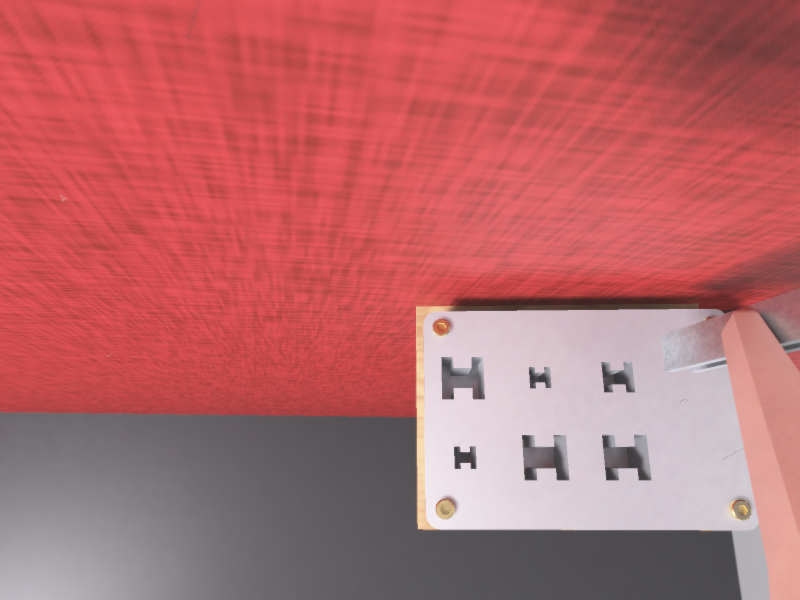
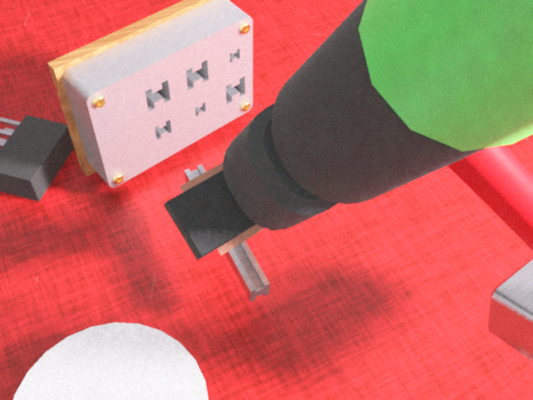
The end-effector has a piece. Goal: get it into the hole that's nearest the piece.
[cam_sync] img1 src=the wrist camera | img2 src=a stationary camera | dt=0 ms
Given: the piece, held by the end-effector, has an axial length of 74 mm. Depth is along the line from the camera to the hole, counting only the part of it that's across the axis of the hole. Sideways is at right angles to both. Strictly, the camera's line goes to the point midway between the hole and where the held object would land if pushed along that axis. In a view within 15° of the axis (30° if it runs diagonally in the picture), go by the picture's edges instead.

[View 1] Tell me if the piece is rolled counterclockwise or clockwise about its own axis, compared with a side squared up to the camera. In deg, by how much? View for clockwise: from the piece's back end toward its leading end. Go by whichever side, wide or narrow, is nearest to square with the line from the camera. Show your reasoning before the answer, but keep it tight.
Across its leading end, its midline runs from (676, 336) to (681, 372)
Square to the camera, that would run from (672, 336) to (686, 371)
So it's rolled about 15° clockwise
=> 15 deg clockwise

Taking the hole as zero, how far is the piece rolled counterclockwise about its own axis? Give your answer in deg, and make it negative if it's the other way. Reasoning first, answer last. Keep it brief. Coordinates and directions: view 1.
Across its leading end, its midline runs from (676, 336) to (681, 372)
Matched to the hole, that would run from (676, 336) to (681, 372)
So it's rolled about 0°
=> 0

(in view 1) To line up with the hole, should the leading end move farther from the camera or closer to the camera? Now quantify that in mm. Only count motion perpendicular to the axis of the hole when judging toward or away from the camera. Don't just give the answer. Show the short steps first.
View 1: leading end at (679, 354), hole at (618, 377)
View 2: leading end at (193, 173), hole at (163, 129)
Let g be the gap along the axis, d the offset away from view 1's camera, and s the offset downward in view 1
s ≈ 0.3 mm
In view 1 it looks 15.7 mm out along the axis: 0.35 g + 0.94 d = 15.7
In view 2 it looks 25.0 mm out along the axis: 0.79 g - 0.04 d - 0.62 s = 25.0
Solving: g = 32.1 mm, d = 4.7 mm
=> 4.7 mm closer

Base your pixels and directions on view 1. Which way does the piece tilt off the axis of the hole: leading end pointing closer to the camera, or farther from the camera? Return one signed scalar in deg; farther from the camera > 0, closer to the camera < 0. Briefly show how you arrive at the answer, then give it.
Leading end at (679, 354)
30 mm back along its center line: (778, 326)
If it were straight, that would be at (745, 327)
The difference has a component of 32.1 px farther from the camera
At about 4.82 px/mm, that's 32.1 / 4.82 = 6.7 mm
Its back end leans asin(6.7 / 30) = 13° that way, so its leading end points closer to the camera
=> -13

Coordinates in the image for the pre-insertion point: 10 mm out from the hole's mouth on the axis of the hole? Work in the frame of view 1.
(629, 372)

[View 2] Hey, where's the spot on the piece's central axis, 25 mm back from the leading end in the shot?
(214, 210)

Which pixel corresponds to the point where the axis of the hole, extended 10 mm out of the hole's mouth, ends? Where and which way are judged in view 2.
(174, 141)

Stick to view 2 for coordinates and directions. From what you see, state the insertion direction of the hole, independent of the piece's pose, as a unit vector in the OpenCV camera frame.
[-0.64, -0.61, 0.46]

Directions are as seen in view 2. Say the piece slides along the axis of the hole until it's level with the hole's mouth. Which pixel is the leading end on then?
(156, 135)

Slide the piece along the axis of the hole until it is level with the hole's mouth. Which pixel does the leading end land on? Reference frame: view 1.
(632, 372)
